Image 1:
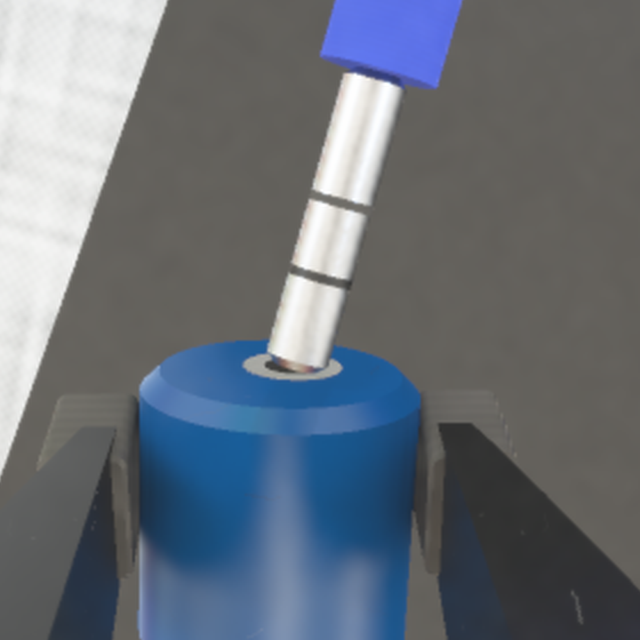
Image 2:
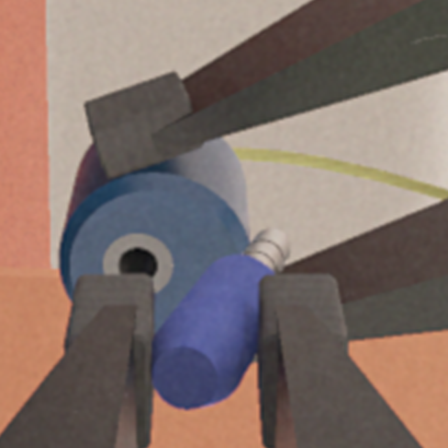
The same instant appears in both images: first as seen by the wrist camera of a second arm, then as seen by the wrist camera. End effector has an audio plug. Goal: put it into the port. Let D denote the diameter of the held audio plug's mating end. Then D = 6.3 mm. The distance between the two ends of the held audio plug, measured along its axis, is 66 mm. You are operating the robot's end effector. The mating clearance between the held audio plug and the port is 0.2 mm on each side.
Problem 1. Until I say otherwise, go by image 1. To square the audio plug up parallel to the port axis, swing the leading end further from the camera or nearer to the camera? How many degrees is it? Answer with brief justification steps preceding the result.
If it were straight, the audio plug would be seen about 74° from end-on
It's seen about 82° from end-on
Its tail end leans 82 - 74 = 8° further from the camera, so its leading end points nearer to the camera
So: Further, 8 deg
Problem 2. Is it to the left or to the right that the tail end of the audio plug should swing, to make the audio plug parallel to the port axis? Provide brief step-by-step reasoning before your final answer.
Leading end at (295, 367)
30 mm back along its center line: (378, 72)
If it were straight, that would be at (306, 60)
The difference has a component of 72.9 px to the right
At about 10.46 px/mm, that's 72.9 / 10.46 = 7.0 mm
Its tail end leans asin(7.0 / 30) = 13° that way, so its leading end points to the left
So: Left
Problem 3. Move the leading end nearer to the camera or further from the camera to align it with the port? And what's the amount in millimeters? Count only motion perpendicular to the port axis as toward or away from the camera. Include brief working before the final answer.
Image 1: leading end at (295, 367), port at (292, 366)
Image 2: leading end at (272, 246), port at (138, 265)
Let g be the gap along the axis, d the offset away from image 1's camera, and s the offset to the right in image 1
s ≈ 0.3 mm
In image 1 it looks -0.1 mm out along the axis: 0.96 g + 0.28 d = -0.1
In image 2 it looks 20.9 mm across the axis (right is positive): -0.92 d - 0.38 s = 20.9
Solving: g = 6.6 mm, d = -22.8 mm
So: Further, 22.8 mm
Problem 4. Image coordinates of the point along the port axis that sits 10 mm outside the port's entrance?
(295, 282)
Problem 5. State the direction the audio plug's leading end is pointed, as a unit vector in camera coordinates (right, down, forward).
[-0.27, 0.95, 0.16]
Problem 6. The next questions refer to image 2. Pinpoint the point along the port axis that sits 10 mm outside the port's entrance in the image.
(135, 292)
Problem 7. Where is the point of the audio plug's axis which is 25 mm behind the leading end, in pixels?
(245, 286)
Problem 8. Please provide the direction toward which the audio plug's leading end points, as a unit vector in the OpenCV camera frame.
[0.19, -0.24, 0.95]
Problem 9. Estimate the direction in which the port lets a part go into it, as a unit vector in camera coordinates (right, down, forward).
[-0.01, -0.43, 0.90]
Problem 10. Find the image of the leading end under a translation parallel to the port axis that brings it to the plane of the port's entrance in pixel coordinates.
(270, 230)
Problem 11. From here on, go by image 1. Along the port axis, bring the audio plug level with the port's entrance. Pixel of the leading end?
(292, 427)
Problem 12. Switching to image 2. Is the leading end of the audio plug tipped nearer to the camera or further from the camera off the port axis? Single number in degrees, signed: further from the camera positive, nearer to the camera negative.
11
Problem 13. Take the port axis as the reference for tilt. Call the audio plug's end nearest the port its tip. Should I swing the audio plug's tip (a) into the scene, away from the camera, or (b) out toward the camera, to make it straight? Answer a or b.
b
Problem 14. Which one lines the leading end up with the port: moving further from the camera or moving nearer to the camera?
Further
